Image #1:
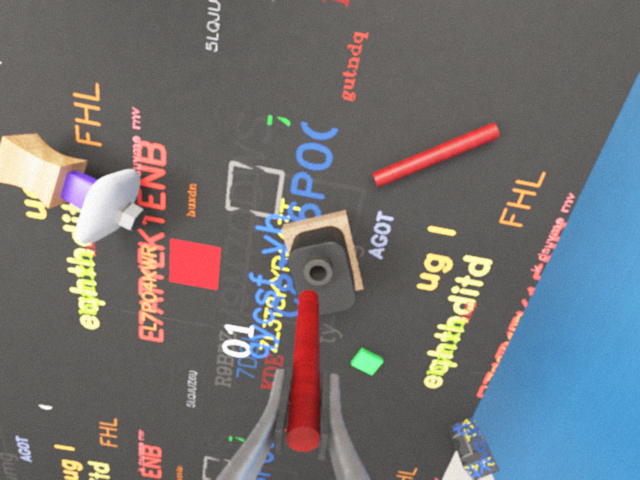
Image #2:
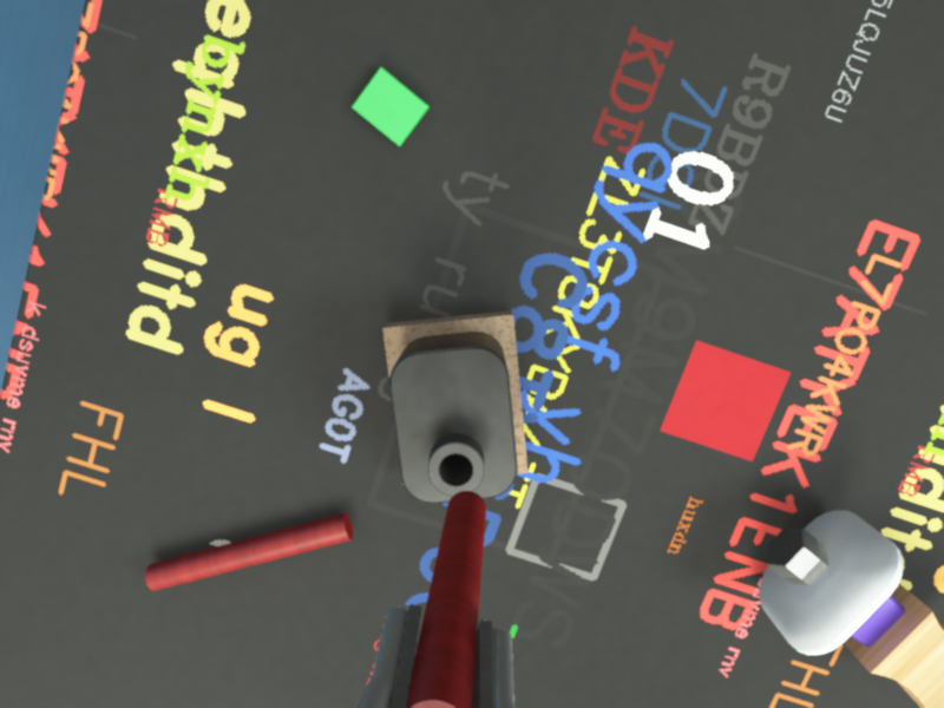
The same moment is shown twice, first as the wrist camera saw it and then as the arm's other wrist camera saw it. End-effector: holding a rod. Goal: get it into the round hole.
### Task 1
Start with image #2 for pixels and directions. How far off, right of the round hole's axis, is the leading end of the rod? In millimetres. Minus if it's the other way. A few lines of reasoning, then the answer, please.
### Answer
Leading end at (466,509), round hole at (456,470)
Gap along the axis ≈ 29.1 mm
Pushed straight in, it lands at (468,471)
Its miss has a component of 12.1 px right
Scale that way ≈ 3.21 px/mm
Offset = 12.1 / 3.21 = 3.8 mm
Answer: 3.8

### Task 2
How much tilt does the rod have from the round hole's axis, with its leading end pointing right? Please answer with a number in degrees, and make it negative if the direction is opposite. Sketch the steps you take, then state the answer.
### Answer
Leading end at (466,509)
50 mm back along its center line: (451,612)
If it were straight, that would be at (463,612)
The difference has a component of 12.0 px left
At about 5.08 px/mm, that's 12.0 / 5.08 = 2.4 mm
Its back end leans asin(2.4 / 50) = 3° that way, so its leading end points right
Answer: 3
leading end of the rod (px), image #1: (308,298)
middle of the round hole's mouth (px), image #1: (318,273)
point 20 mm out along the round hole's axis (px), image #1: (316,289)
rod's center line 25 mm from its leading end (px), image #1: (307,326)
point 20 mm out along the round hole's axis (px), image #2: (454,494)
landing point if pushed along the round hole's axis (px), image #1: (311,273)
